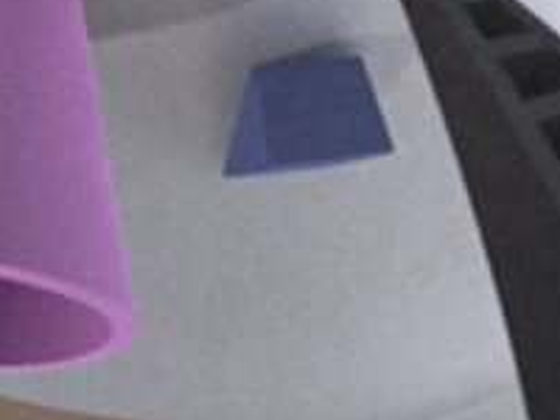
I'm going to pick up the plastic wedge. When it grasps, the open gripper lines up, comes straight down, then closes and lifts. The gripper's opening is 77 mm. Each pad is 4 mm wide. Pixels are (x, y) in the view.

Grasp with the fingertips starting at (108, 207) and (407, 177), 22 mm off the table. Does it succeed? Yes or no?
No
